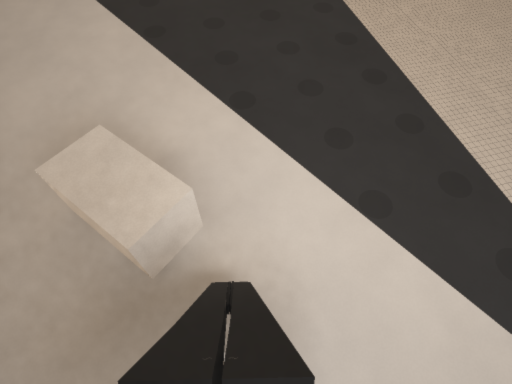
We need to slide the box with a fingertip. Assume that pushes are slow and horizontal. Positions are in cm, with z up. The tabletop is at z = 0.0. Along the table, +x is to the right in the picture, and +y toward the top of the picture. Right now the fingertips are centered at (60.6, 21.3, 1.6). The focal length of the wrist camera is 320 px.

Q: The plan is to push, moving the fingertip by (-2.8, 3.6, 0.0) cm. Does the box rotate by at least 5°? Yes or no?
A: Yes

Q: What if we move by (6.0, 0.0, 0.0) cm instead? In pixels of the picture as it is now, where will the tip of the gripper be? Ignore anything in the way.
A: (356, 285)

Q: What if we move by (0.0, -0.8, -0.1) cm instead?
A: (230, 302)

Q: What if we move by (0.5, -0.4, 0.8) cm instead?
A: (241, 288)
